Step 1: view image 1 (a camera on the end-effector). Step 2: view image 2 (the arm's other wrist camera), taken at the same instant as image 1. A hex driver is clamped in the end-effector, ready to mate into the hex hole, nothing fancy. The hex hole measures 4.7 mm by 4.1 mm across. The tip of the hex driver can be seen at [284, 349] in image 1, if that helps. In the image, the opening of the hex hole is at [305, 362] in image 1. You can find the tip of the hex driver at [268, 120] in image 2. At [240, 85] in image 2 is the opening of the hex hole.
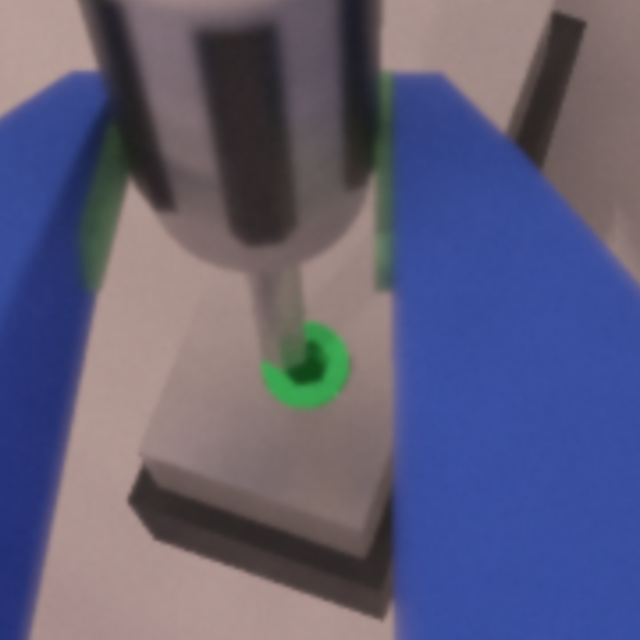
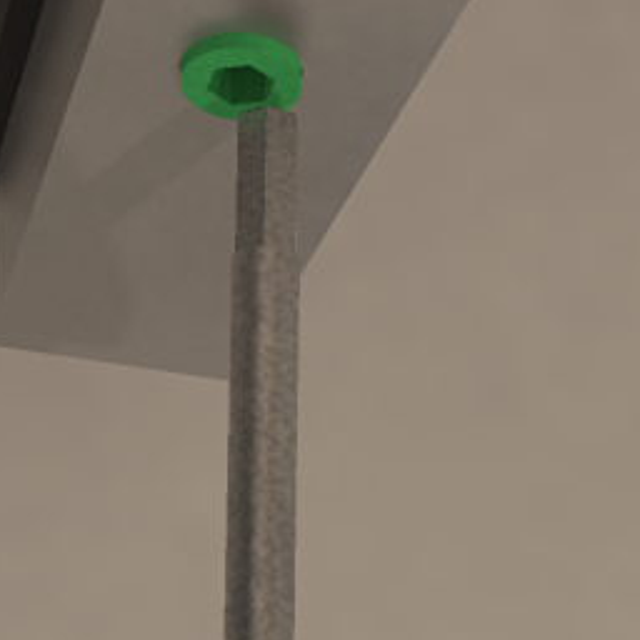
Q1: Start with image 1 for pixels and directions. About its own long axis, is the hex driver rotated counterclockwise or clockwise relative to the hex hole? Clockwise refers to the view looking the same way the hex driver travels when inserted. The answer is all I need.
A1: counterclockwise
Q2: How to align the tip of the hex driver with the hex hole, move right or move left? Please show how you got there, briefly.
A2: Tip at [284, 349], hex hole at [305, 362]
Gap along the axis ≈ 2.2 mm
Pushed straight in, it lands at [285, 355]
Its miss has a component of 17.5 px left
Scale that way ≈ 10.97 px/mm
Offset = 17.5 / 10.97 = 1.6 mm
Answer: right
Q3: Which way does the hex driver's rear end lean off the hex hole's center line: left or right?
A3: right
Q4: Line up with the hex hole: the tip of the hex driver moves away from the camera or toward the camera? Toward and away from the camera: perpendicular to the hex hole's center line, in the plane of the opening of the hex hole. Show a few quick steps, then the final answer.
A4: Image 1: tip at [284, 349], hex hole at [305, 362]
Image 2: tip at [268, 120], hex hole at [240, 85]
Let g be the gap along the axis, d the offset away from image 1's camera, and s the offset to the right in image 1
s ≈ -1.6 mm
In image 1 it looks 1.6 mm out along the axis: 0.26 g + 0.96 d + 0.02 s = 1.6
In image 2 it looks 2.1 mm out along the axis: 0.83 g + 0.53 d + 0.16 s = 2.1
Solving: g = 2.1 mm, d = 1.1 mm
Answer: toward
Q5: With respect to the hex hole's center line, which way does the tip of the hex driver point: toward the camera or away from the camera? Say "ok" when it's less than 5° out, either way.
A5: ok
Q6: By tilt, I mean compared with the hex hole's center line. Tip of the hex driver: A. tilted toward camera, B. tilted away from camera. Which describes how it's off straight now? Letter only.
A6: A
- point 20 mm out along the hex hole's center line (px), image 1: [292, 299]
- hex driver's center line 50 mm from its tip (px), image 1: [251, 115]
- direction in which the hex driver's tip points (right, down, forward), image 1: [-0.02, 0.41, 0.91]
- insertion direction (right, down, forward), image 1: [0.00, 0.37, 0.93]
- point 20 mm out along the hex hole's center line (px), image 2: [239, 363]
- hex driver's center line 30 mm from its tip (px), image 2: [260, 554]
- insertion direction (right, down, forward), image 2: [-0.02, -0.97, 0.23]
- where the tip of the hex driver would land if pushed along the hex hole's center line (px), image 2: [268, 91]
